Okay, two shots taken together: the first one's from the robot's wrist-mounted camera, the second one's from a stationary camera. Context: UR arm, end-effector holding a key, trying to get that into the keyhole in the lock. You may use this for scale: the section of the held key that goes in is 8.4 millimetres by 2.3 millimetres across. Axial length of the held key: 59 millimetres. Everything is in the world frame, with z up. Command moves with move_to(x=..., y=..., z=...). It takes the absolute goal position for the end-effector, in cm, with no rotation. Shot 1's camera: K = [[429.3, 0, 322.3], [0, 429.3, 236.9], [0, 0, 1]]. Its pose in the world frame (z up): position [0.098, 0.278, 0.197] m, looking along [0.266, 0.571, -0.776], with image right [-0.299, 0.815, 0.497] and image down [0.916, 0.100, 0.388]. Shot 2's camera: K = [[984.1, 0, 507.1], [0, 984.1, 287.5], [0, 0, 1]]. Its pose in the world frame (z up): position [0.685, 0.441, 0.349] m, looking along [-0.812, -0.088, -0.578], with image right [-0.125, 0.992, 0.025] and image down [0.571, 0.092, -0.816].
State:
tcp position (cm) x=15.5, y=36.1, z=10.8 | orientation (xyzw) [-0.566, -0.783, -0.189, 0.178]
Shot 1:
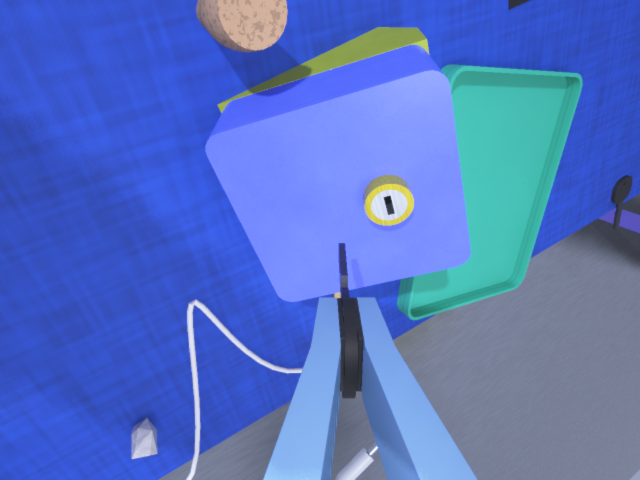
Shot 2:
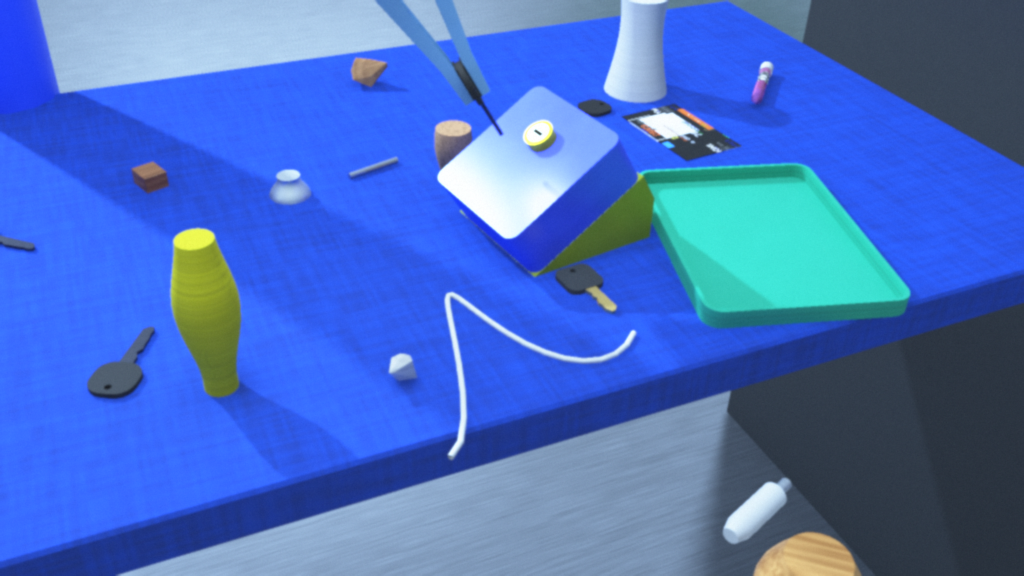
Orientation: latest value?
[-0.566, -0.783, -0.189, 0.178]
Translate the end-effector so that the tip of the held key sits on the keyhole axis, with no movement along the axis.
move_to(x=14.4, y=37.4, z=11.9)
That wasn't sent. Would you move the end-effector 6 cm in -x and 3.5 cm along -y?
move_to(x=9.5, y=32.6, z=10.8)
